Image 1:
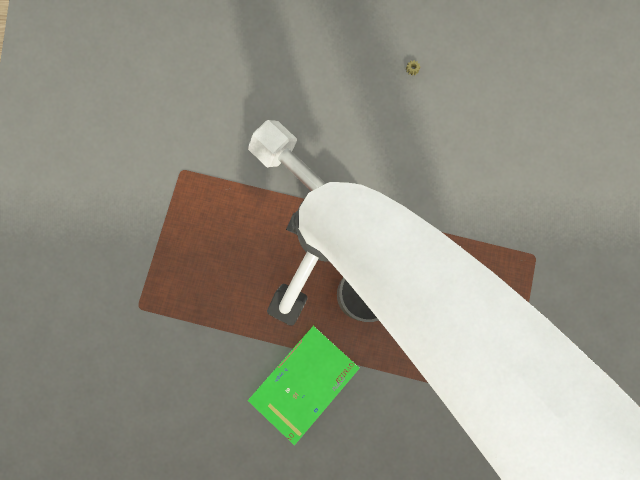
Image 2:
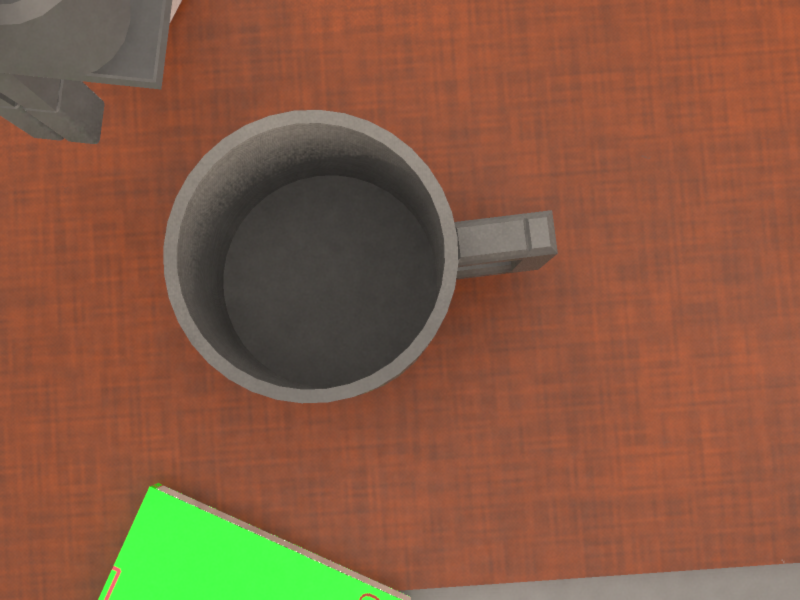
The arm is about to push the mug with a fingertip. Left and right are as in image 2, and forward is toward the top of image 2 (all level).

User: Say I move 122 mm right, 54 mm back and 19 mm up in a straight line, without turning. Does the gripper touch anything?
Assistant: Yes
